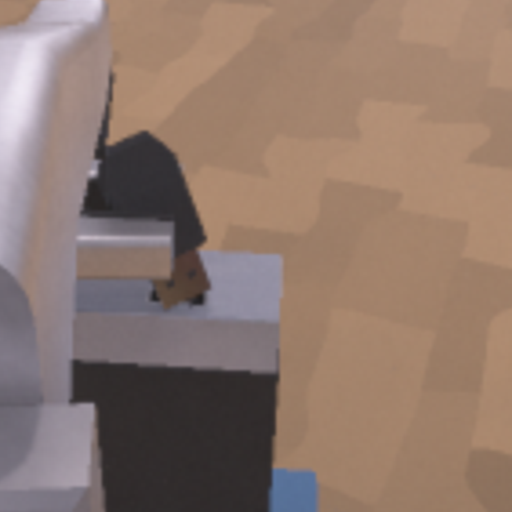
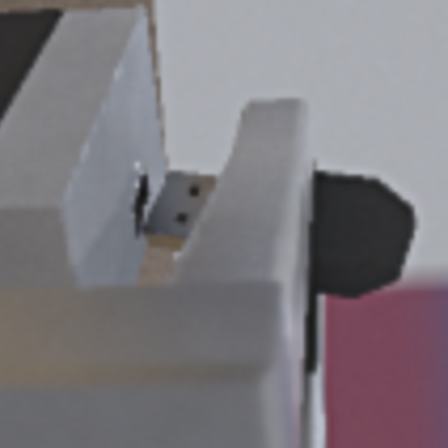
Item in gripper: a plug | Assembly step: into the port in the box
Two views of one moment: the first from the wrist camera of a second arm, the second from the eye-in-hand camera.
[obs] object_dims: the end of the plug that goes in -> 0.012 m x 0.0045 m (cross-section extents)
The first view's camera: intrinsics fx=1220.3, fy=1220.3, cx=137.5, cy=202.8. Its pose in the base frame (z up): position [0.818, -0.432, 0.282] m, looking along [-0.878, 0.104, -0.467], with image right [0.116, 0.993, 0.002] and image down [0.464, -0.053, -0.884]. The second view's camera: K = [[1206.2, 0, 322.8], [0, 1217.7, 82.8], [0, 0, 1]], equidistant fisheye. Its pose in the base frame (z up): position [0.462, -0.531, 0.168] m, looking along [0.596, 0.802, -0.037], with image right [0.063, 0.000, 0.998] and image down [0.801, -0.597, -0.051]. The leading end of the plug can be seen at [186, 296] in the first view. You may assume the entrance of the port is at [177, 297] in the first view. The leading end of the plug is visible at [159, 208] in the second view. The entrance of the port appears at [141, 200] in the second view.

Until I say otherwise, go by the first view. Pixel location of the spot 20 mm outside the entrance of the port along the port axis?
[178, 220]

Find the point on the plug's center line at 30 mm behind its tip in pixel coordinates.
[141, 182]

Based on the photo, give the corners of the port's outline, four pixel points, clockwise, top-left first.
[150, 289], [205, 293], [204, 305], [148, 301]

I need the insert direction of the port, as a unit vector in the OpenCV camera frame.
[0.00, 0.88, 0.47]

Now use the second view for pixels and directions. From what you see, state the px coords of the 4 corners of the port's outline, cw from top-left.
[145, 165], [149, 194], [137, 236], [132, 205]

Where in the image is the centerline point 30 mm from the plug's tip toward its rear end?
[340, 234]

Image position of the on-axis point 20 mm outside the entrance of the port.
[271, 194]

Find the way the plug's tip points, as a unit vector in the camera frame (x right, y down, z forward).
[-0.93, -0.09, 0.34]

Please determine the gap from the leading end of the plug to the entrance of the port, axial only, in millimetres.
2.2 mm

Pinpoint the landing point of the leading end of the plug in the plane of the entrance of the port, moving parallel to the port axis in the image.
[145, 208]

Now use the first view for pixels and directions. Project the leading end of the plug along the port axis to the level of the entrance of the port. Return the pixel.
[185, 304]

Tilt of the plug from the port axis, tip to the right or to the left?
right

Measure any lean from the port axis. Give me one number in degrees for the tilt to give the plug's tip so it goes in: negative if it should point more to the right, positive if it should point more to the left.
+20°

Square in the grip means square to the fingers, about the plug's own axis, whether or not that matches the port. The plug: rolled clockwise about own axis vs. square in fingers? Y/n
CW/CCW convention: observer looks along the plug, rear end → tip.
no

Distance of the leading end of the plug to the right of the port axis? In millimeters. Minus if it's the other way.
2.0

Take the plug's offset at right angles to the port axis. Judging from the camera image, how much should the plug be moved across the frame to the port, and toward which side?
2.0 mm toward the left

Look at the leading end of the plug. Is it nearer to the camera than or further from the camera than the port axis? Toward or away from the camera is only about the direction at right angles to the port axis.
nearer

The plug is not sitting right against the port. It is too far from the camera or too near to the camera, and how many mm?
Too near to the camera, by 2.9 mm.

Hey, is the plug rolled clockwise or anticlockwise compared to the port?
anticlockwise

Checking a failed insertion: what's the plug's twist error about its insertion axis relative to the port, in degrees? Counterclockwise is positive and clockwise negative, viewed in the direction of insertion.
24°
